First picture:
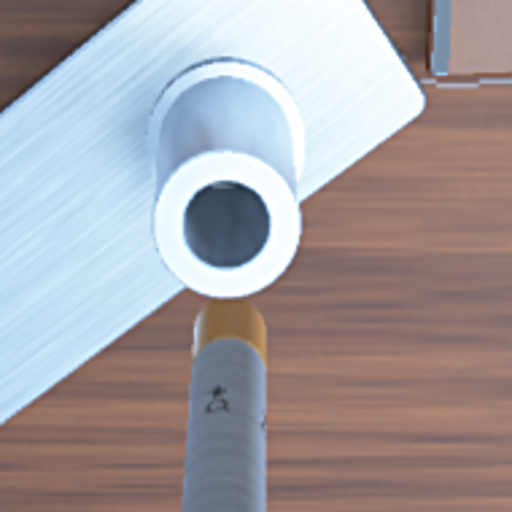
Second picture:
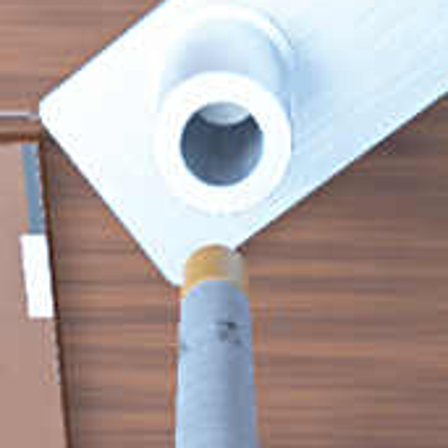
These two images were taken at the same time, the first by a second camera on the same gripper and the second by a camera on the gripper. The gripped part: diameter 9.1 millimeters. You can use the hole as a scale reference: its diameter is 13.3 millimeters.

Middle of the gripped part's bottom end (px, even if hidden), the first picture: [229, 327]
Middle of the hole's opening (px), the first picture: [226, 226]
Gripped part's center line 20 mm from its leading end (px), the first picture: [227, 393]
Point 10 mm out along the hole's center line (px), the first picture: [226, 250]
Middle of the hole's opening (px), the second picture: [221, 145]
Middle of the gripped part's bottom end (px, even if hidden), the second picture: [215, 273]
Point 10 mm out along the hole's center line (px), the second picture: [220, 164]
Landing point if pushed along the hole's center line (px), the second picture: [219, 169]
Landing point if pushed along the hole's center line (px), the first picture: [228, 201]
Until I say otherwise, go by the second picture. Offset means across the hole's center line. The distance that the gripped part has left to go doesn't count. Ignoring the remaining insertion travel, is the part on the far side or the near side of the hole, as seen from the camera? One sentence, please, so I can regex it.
It is on the far side.
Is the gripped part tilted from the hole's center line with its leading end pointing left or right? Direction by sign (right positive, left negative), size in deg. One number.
-1.0
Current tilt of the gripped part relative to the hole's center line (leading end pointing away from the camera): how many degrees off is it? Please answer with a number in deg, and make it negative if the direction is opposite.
-0.2
